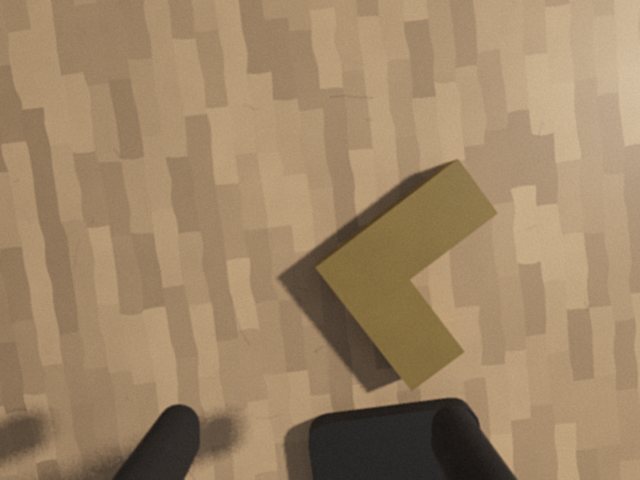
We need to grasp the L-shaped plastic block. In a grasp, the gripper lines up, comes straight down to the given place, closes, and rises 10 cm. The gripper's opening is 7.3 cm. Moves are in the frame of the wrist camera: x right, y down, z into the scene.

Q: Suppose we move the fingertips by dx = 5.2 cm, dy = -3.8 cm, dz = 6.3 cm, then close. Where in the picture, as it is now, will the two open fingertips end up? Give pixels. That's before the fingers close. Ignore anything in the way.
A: (349, 289) and (506, 290)

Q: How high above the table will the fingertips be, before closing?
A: 0.0 cm

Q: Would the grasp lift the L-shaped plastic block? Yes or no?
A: No

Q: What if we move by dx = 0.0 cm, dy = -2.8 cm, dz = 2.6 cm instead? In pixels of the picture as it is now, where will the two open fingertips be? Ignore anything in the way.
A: (220, 326) and (412, 327)

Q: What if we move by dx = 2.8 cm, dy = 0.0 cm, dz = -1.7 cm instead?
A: (286, 456) and (545, 457)

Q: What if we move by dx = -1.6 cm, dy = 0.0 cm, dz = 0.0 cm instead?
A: (150, 430) and (379, 430)

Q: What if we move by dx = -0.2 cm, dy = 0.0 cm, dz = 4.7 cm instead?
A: (225, 381) and (396, 382)

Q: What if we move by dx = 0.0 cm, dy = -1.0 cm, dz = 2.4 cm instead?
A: (218, 375) and (413, 376)
